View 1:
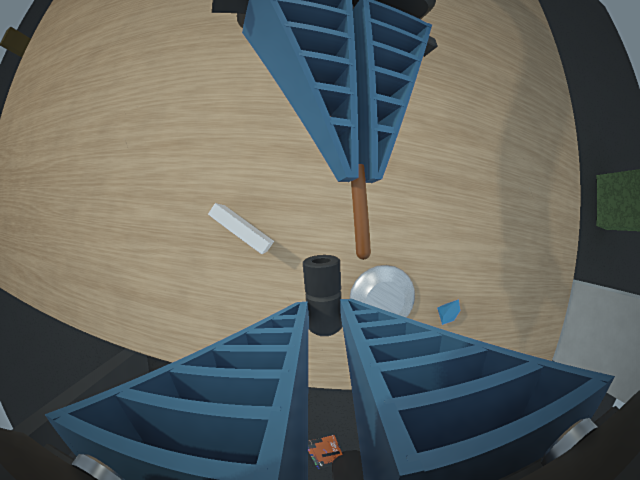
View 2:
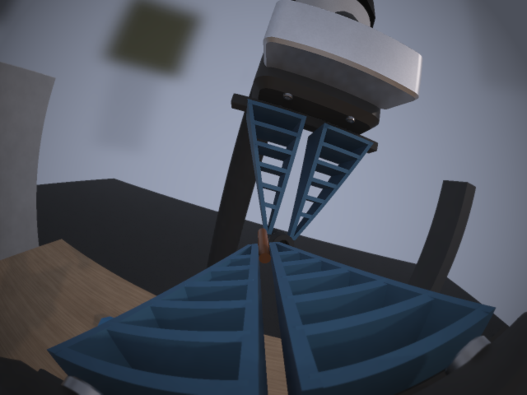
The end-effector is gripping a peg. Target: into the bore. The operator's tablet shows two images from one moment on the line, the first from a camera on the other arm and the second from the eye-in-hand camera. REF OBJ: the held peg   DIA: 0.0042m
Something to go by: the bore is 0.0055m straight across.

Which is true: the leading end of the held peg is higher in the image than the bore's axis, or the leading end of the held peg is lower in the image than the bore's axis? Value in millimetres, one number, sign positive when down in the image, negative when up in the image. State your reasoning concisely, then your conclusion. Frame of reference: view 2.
Tip at [262, 231], bore at [283, 245]
Gap along the axis ≈ 0.7 mm
Pushed straight in, it lands at [262, 230]
Its miss has a component of 15.5 px up in the image
Scale that way ≈ 2.07 px/mm
Offset = 15.5 / 2.07 = 7.5 mm
Final answer: -7.5

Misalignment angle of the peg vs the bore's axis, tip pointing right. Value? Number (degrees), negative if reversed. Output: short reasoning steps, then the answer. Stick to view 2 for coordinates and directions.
Tip at [262, 231]
20 mm back along its center line: [264, 250]
If it were straight, that would be at [267, 238]
The difference has a component of 3.5 px left
At about 2.62 px/mm, that's 3.5 / 2.62 = 1.3 mm
Its back end leans asin(1.3 / 20) = 4° that way, so its tip points right
Final answer: 4

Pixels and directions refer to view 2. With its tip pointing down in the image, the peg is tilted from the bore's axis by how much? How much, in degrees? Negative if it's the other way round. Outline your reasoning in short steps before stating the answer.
Tip at [262, 231]
20 mm back along its center line: [264, 250]
If it were straight, that would be at [267, 238]
The difference has a component of 12.2 px down in the image
At about 2.58 px/mm, that's 12.2 / 2.58 = 4.7 mm
Its back end leans asin(4.7 / 20) = 14° that way, so its tip points up in the image
Final answer: -14
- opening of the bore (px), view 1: [321, 260]
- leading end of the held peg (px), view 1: [363, 259]
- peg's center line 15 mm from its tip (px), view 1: [360, 206]
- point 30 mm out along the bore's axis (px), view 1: [314, 155]
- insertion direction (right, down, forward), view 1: [0.07, 0.97, 0.25]
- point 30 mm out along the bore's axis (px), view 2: [300, 262]
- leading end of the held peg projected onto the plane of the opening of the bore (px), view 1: [363, 262]
